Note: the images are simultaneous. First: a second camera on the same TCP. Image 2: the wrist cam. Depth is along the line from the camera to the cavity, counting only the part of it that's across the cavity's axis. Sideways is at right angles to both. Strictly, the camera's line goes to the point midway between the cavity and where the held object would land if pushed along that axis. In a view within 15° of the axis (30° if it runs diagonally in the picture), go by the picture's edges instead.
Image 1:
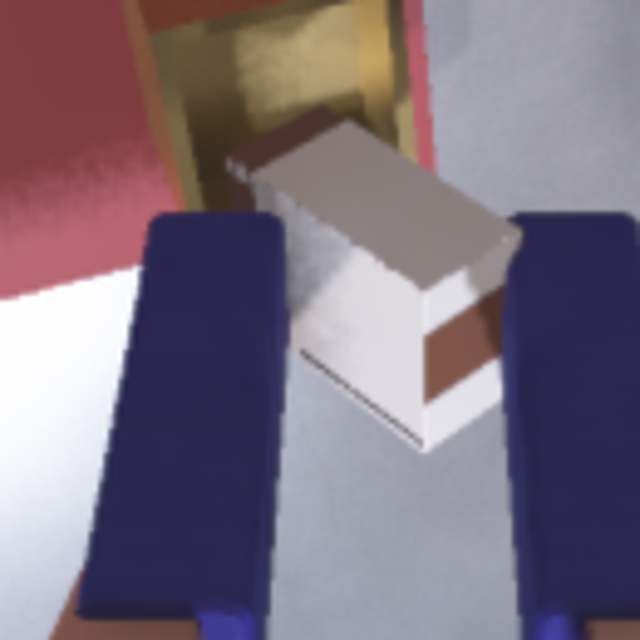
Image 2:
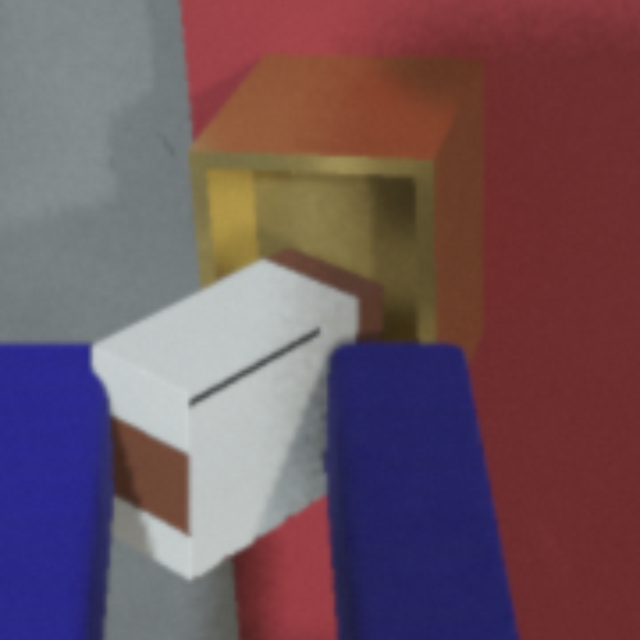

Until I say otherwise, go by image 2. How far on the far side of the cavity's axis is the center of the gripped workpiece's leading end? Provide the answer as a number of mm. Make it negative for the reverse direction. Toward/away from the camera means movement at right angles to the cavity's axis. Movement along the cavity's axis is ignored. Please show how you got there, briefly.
Image 2: leading end at x=333, y=355, cavity at x=316, y=305
Image 1: leading end at x=280, y=210, cavity at x=296, y=139
Let g be the gap along the axis, d the offset away from image 2's camera, and s the offset to the right in image 2
s ≈ 3.1 mm
In image 2 it looks 2.8 mm out along the axis: 0.51 g + 0.86 d - 0.02 s = 2.8
In image 1 it looks 4.7 mm out along the axis: 0.63 g - 0.61 d - 0.48 s = 4.7
Solving: g = 8.3 mm, d = -1.6 mm
Answer: -1.6
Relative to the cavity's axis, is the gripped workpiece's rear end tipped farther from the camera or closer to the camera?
farther
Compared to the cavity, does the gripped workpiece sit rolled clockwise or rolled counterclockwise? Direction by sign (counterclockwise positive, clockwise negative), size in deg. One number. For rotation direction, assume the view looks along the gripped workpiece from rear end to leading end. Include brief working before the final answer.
Across its leading end, its midline runs from x=330, y=440 to x=336, y=264
Matched to the cavity, that would run from x=336, y=442 to x=329, y=262
So it's rolled about 5° clockwise
Answer: -5
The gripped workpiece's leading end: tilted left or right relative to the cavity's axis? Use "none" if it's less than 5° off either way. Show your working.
Leading end at x=333, y=355
20 mm back along its center line: x=156, y=457
If it were straight, that would be at x=266, y=488
The difference has a component of 112.8 px left
At about 13.9 px/mm, that's 112.8 / 13.9 = 8.1 mm
Its rear end leans asin(8.1 / 20) = 24° that way, so its leading end points right
Answer: right
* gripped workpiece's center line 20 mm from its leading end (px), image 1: x=457, y=334
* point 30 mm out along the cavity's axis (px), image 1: x=401, y=386
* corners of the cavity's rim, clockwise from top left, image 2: x=206, y=167, x=414, y=176, x=420, y=436, x=228, y=420
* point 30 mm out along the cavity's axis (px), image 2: x=212, y=496
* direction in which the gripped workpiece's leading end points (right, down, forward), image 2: [0.68, -0.41, 0.60]
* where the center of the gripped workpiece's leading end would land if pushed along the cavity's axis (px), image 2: x=356, y=308
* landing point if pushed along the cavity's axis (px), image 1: x=255, y=148
